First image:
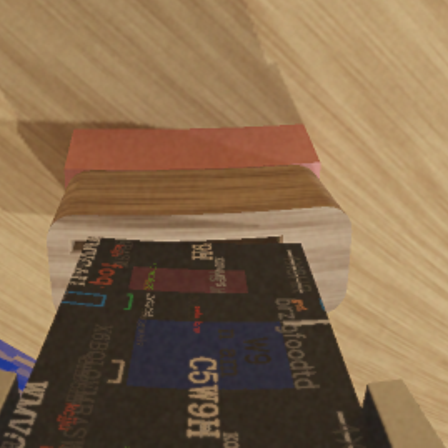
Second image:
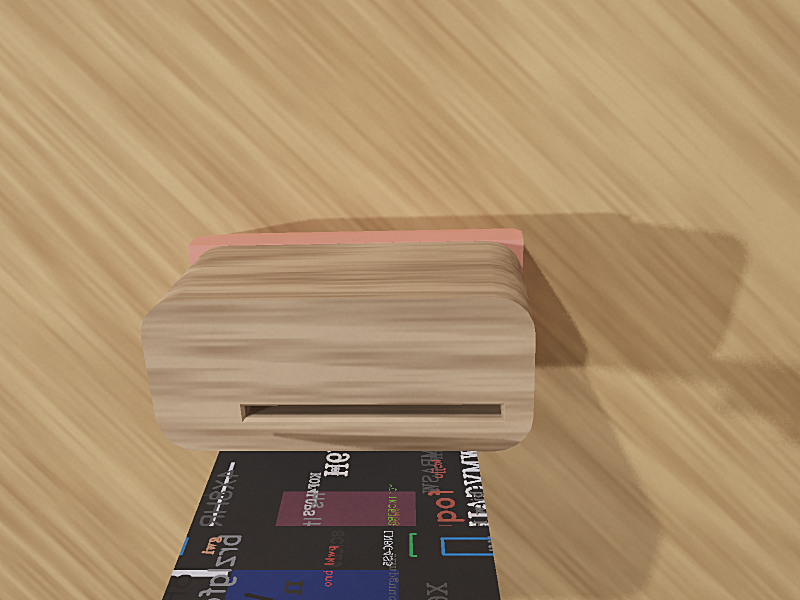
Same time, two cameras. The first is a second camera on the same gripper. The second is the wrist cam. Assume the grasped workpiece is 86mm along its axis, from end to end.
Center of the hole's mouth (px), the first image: (176, 247)
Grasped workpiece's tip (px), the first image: (194, 243)
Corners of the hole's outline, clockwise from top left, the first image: (71, 241), (280, 237), (280, 246), (71, 251)
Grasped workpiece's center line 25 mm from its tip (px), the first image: (193, 294)
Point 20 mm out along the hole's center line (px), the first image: (178, 284)
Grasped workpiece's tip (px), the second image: (348, 452)
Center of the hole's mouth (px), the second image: (371, 412)
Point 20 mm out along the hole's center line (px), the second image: (361, 465)
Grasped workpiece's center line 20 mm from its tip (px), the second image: (341, 511)
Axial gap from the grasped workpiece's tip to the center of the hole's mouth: 7.9 mm
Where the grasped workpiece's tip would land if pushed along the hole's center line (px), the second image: (352, 432)
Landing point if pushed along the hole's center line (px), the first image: (192, 230)
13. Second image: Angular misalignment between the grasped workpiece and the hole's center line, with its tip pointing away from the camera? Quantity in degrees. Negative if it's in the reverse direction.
1.2
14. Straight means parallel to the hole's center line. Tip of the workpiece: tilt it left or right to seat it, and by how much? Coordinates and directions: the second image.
Right by 3.6°
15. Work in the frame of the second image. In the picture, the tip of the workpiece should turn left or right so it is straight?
right
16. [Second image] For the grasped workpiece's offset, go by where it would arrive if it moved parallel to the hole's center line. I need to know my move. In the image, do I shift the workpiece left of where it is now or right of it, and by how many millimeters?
Right of it, 3.2 mm
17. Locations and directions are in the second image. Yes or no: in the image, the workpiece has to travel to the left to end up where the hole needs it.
No
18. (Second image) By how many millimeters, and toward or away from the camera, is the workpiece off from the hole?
5.8 mm away from the camera.
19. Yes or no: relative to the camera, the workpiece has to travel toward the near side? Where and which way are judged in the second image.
Yes
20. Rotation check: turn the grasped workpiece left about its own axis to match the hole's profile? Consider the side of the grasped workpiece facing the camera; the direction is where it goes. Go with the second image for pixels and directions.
Yes
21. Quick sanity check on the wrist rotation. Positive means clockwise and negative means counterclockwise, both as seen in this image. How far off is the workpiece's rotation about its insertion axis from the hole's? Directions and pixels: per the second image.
2.3°
